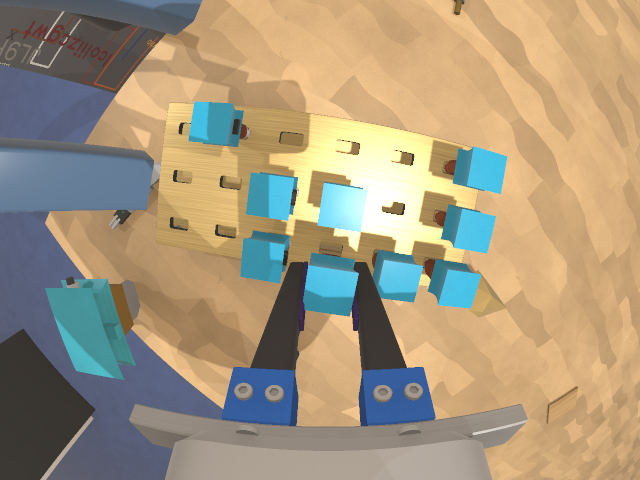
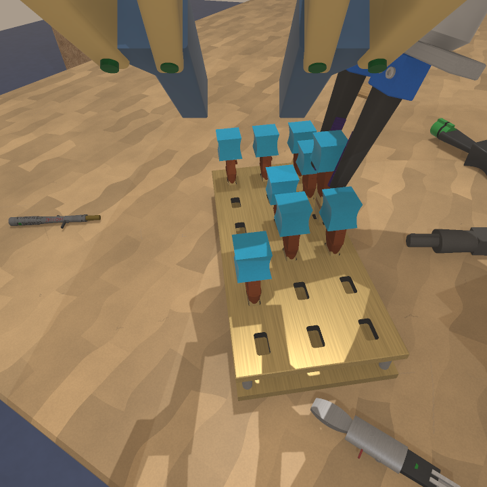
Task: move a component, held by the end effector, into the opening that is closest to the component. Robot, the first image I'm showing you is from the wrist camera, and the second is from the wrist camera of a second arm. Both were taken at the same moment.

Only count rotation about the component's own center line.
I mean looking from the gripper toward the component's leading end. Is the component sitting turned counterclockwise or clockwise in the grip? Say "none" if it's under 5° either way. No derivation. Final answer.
Clockwise
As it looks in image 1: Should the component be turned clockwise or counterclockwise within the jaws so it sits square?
Counterclockwise
